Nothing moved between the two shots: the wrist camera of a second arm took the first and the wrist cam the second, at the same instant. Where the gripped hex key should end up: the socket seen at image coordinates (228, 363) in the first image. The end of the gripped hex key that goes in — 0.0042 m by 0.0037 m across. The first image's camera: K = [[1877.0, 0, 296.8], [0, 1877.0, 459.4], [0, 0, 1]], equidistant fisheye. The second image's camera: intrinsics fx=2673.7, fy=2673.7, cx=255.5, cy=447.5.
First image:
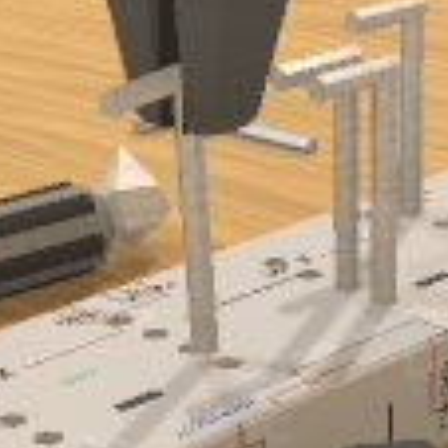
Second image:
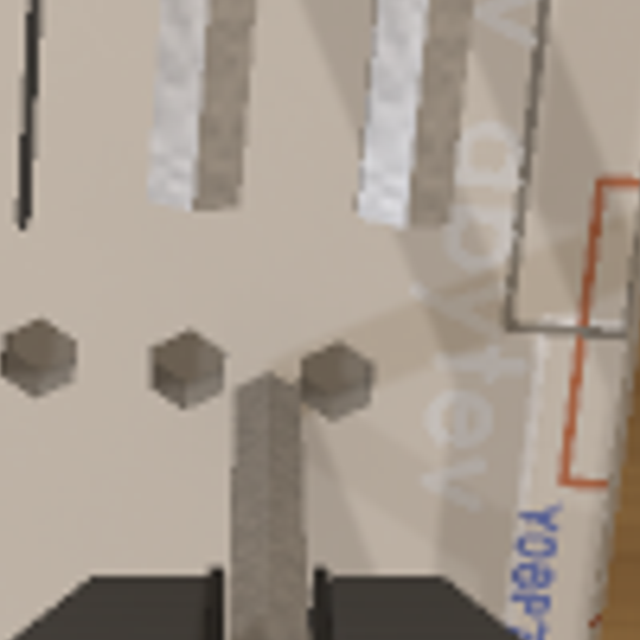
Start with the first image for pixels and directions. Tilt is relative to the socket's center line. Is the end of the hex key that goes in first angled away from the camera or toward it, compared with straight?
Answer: away

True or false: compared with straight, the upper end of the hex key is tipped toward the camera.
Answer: True

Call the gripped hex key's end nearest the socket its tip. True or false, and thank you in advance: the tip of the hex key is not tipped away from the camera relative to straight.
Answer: False

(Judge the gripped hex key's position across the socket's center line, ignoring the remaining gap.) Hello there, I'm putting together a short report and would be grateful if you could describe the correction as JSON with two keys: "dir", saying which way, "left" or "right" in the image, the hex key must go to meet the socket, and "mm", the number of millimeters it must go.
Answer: {"dir": "right", "mm": 3}

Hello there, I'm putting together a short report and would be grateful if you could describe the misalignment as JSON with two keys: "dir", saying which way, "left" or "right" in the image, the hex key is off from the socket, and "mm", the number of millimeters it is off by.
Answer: {"dir": "left", "mm": 3}

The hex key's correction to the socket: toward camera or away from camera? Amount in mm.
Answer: Toward camera, 2 mm.

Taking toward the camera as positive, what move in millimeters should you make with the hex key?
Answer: 2 mm

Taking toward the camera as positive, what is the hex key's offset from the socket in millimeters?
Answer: -2 mm

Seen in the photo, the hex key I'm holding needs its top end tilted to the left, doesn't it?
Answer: No

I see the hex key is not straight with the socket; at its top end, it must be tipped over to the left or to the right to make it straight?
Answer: It must be tipped to the right.
